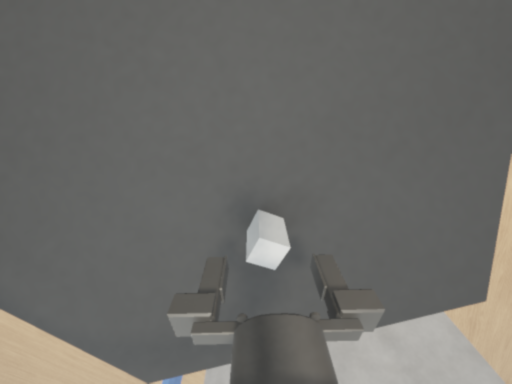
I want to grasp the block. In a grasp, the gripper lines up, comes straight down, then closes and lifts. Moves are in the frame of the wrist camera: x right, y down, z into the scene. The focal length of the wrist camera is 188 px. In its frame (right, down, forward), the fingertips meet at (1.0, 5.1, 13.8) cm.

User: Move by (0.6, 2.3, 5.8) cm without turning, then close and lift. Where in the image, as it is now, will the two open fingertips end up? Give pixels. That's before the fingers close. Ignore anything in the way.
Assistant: (241, 263) and (300, 262)

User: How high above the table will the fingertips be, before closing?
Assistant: 3.4 cm

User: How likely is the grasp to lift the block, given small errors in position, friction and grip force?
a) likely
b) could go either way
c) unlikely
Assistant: c

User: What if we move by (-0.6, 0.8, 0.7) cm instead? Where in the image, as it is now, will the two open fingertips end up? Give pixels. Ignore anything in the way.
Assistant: (221, 268) and (300, 266)

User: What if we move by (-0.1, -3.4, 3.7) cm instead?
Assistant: (233, 210) and (298, 209)

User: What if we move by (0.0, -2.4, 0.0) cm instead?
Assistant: (228, 229) and (311, 228)

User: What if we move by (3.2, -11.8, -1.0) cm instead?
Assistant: (273, 94) and (363, 92)
